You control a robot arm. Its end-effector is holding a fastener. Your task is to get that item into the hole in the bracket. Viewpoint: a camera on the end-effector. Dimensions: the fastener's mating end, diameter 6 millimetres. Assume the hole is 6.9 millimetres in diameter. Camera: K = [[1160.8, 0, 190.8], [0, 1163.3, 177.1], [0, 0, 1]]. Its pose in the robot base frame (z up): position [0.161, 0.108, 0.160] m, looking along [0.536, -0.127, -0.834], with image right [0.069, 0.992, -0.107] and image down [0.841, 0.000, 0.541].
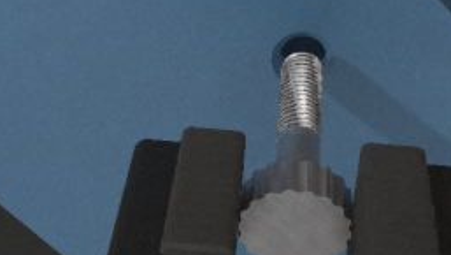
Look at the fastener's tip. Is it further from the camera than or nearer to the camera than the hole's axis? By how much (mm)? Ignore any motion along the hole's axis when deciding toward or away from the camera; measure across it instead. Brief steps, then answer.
Tip at (302, 67), hole at (302, 60)
Gap along the axis ≈ 3.7 mm
Pushed straight in, it lands at (303, 55)
Its miss has a component of 4.8 px nearer to the camera
Scale that way ≈ 6.13 px/mm
Offset = 4.8 / 6.13 = 0.8 mm
Answer: Nearer, 0.8 mm
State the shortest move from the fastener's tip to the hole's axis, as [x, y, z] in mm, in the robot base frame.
[0.8, 0.0, 0.0]
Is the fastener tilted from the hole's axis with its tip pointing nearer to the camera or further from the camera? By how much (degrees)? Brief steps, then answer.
If it were straight, the fastener would be seen about 27° from end-on
It's seen about 39° from end-on
Its rear end leans 39 - 27 = 12° further from the camera, so its tip points nearer to the camera
Answer: Nearer, 12°
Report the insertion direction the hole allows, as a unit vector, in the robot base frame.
[0.00, 0.00, -1.00]
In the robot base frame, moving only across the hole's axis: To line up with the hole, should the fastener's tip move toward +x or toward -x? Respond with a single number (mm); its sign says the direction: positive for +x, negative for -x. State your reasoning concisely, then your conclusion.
Move to the right ≈ 0.0 mm, along [0.07, 1.00, 0.00]
Move further from the camera ≈ 0.8 mm, along [1.00, -0.07, 0.00]
x: 0.0 × 0.07 + 0.8 × 1.0 = 0.8 mm
Answer: 0.8
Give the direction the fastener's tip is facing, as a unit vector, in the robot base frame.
[-0.20, 0.01, -0.98]
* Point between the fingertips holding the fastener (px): (297, 192)
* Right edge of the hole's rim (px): (326, 61)
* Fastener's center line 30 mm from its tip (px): (294, 218)
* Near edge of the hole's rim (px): (304, 39)
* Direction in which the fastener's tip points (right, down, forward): [0.10, -0.70, 0.71]
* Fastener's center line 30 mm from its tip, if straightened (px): (295, 181)
